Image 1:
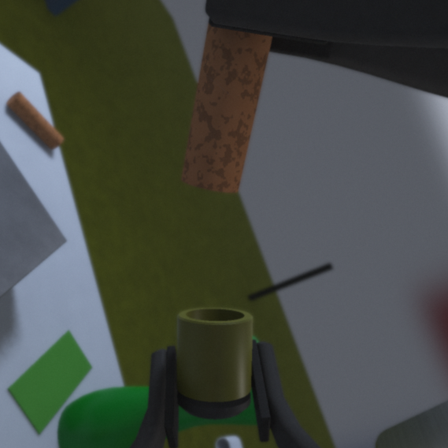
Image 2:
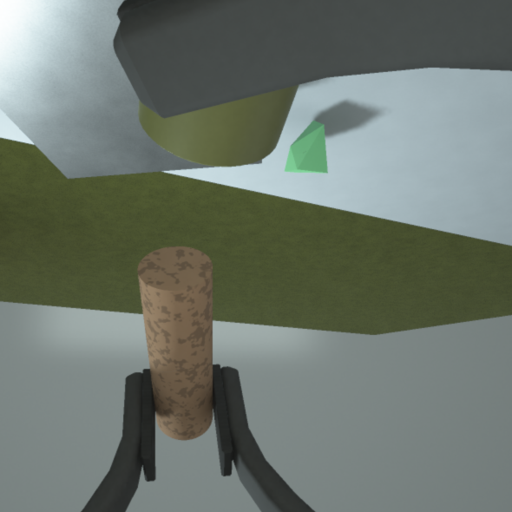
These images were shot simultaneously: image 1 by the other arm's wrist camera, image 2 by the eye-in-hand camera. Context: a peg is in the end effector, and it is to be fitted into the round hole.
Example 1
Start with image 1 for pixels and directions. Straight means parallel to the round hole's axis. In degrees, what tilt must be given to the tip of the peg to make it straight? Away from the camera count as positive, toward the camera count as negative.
-14.0°
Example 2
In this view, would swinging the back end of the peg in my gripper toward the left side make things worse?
No
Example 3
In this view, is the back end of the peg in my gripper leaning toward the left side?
No
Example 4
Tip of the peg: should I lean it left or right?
Right.
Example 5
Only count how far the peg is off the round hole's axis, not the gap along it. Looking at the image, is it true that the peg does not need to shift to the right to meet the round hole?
No
